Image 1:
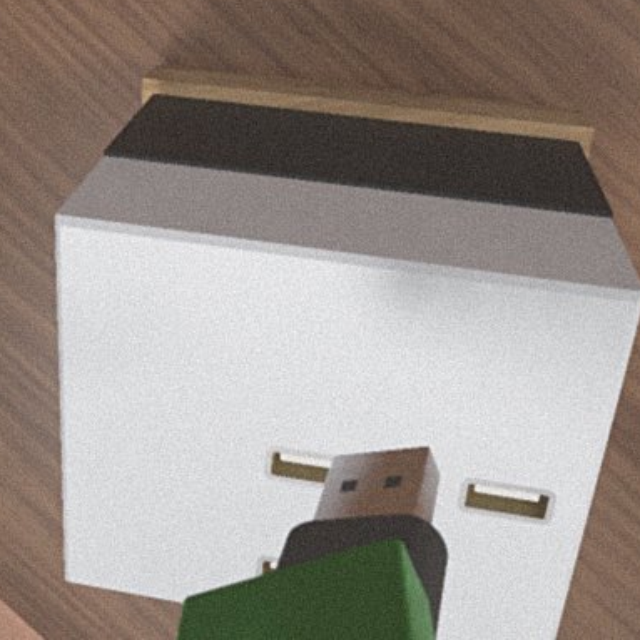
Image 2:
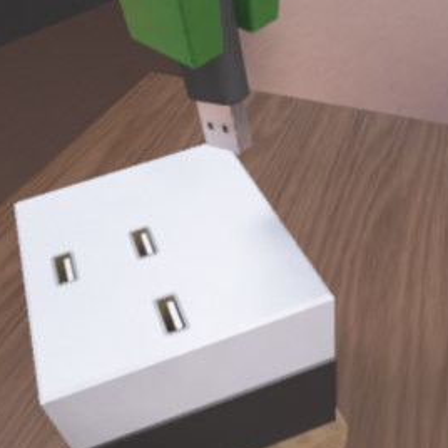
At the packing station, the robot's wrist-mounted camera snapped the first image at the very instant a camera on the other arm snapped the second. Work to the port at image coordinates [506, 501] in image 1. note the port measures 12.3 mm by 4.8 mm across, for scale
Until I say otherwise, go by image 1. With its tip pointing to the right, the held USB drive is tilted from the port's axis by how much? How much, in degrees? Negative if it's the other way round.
+9
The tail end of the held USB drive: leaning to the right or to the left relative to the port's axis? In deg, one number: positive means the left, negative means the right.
+9
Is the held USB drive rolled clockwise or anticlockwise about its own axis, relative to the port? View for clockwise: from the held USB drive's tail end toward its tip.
anticlockwise
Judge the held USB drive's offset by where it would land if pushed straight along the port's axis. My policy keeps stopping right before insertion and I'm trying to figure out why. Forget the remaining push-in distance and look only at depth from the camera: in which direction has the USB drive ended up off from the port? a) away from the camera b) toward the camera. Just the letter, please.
b
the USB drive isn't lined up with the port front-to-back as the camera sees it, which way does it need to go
back, away from the camera
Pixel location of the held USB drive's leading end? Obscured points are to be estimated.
x=386, y=464
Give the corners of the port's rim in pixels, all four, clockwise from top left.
x=468, y=482, x=550, y=495, x=544, y=519, x=463, y=506
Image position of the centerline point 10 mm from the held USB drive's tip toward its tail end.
x=370, y=529
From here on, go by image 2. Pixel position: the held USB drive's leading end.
x=229, y=146
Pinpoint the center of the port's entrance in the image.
x=170, y=313
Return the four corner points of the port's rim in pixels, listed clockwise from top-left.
x=155, y=300, x=173, y=294, x=186, y=327, x=167, y=333
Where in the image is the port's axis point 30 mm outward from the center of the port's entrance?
x=139, y=217
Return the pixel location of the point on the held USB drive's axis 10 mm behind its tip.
x=220, y=105
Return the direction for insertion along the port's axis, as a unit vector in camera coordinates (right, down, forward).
[0.13, 0.66, 0.74]
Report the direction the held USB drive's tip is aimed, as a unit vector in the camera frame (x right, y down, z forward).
[0.21, 0.74, 0.64]
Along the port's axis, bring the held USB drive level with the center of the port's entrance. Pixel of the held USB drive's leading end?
x=242, y=232
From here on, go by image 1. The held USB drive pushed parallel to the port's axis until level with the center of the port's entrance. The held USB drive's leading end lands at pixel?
x=391, y=334
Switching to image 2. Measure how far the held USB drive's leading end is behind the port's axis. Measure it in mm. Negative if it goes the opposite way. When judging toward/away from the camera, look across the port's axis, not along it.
+24.9
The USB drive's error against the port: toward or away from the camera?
Away
